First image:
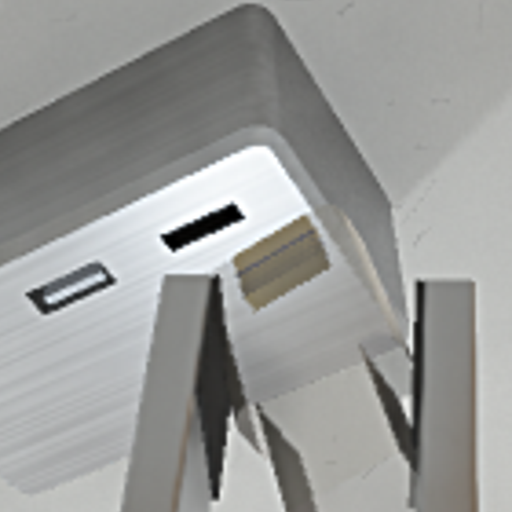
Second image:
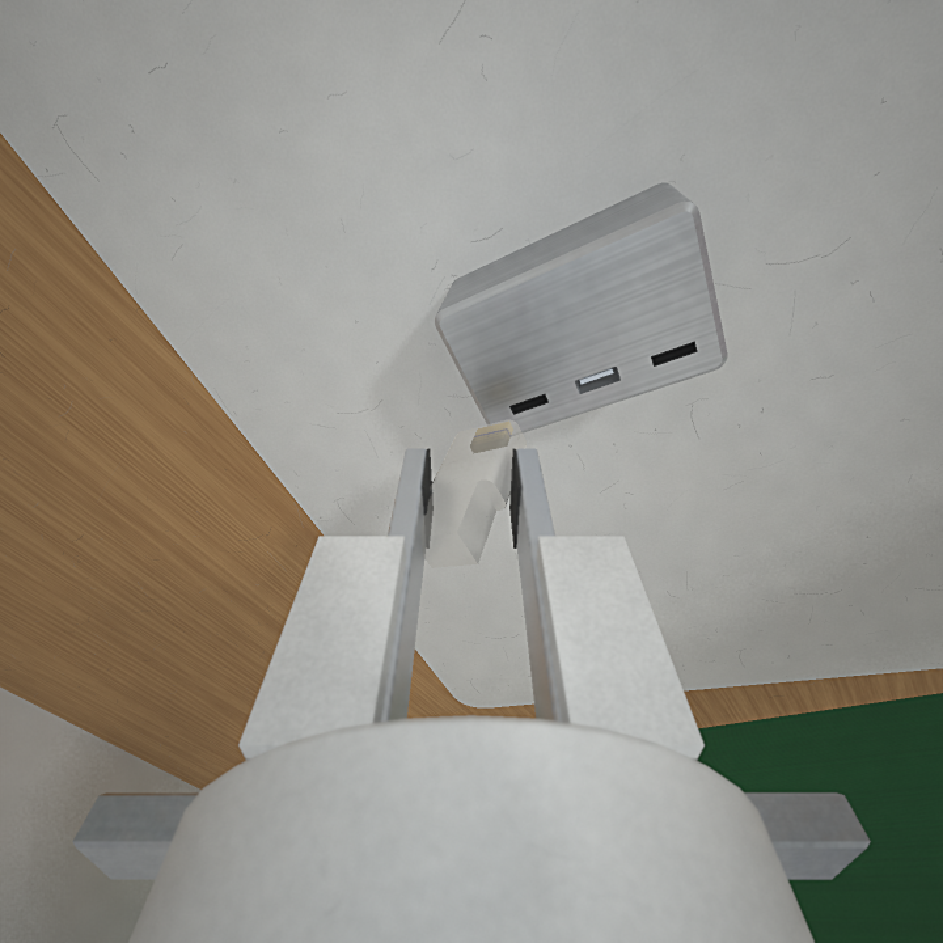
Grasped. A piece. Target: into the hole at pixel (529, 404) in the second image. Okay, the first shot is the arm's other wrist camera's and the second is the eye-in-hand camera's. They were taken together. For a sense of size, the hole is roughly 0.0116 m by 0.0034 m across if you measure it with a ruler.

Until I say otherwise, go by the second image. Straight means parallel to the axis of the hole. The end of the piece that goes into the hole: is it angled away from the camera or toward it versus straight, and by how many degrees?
Toward the camera, 5.2°
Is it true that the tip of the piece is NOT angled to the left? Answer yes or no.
yes
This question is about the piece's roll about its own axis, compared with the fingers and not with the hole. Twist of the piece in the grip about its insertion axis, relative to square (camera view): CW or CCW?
CCW
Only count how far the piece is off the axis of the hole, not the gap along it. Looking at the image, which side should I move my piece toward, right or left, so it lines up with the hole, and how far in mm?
Right, 9.1 mm
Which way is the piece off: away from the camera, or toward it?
away
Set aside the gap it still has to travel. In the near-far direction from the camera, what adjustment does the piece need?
Move it nearer the camera.
